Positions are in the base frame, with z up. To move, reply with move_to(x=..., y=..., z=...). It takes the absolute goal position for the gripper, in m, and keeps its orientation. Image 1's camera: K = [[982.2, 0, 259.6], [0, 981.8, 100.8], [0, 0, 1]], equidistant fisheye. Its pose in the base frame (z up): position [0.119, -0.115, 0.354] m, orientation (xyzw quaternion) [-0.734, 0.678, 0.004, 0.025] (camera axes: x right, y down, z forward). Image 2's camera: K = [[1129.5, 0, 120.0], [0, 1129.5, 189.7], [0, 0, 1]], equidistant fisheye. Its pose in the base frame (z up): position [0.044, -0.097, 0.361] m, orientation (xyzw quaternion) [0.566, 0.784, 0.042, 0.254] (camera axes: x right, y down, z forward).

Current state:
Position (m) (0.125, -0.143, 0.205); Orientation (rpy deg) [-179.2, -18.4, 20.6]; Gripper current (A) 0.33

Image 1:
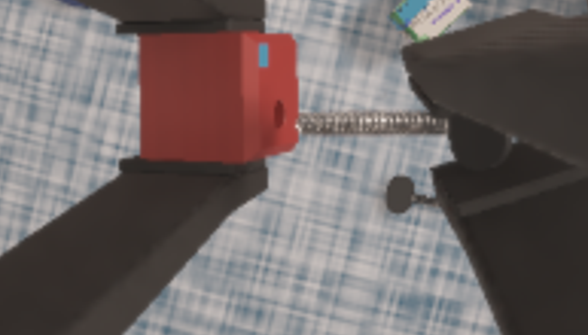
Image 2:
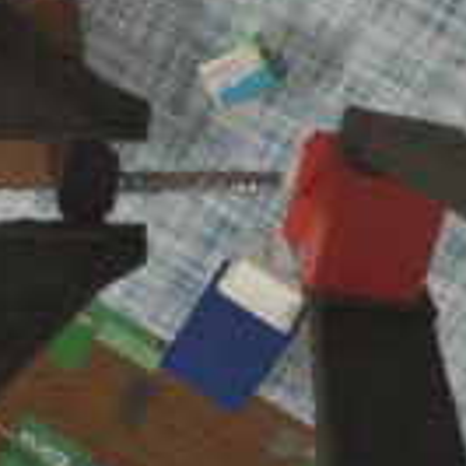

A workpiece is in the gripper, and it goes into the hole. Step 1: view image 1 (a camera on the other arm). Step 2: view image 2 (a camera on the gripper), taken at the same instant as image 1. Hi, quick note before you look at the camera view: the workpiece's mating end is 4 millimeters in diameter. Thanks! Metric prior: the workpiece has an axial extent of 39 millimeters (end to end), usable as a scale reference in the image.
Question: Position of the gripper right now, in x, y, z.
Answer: (0.125, -0.143, 0.205)
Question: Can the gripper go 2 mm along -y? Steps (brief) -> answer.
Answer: Now at (0.125, -0.143, 0.205)
Move by (0.000, -0.002, 0.000)
x: 0.125 + 0.000 = 0.125
y: -0.143 - 0.002 = -0.145
z: 0.205 + 0.000 = 0.205
=> move_to(x=0.125, y=-0.145, z=0.205)
